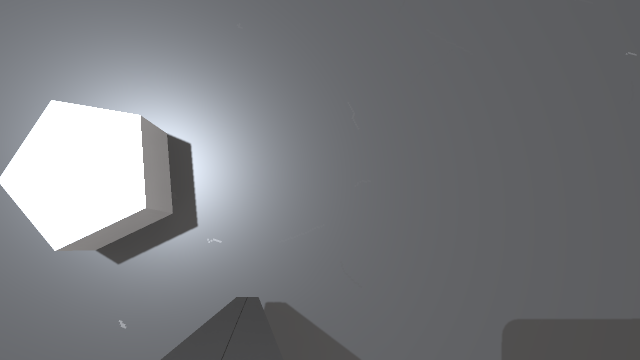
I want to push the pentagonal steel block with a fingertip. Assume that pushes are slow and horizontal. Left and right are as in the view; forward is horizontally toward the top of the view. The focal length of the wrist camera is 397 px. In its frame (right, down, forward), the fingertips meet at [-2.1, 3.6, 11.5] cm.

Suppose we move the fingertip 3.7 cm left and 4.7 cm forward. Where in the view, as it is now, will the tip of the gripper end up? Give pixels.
[134, 149]

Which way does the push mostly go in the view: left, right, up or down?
up

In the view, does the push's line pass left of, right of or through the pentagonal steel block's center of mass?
Right of it

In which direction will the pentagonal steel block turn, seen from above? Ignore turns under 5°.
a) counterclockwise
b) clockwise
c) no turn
a

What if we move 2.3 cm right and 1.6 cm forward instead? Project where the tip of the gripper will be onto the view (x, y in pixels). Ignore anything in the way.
[326, 248]

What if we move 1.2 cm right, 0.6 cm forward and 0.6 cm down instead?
[293, 284]
